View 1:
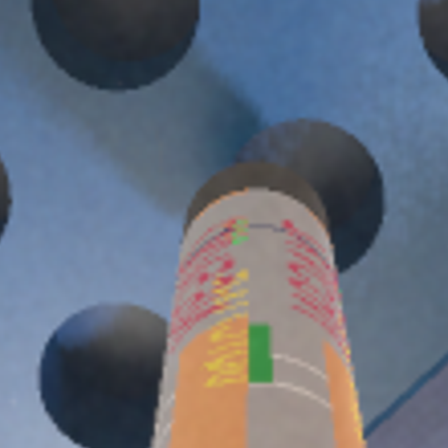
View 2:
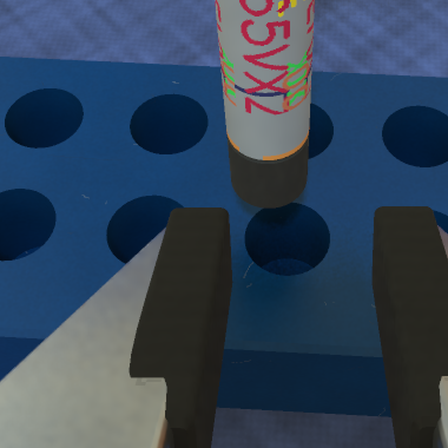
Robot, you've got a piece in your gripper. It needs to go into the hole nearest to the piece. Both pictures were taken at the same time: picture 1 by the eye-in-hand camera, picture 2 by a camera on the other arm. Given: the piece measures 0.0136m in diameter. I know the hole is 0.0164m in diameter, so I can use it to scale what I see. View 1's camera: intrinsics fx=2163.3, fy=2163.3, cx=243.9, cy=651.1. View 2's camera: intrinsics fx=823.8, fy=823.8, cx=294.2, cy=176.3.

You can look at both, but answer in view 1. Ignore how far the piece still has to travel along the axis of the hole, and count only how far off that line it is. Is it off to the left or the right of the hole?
left
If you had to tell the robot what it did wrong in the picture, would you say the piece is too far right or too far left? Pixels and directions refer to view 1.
I'd say it's too far left.
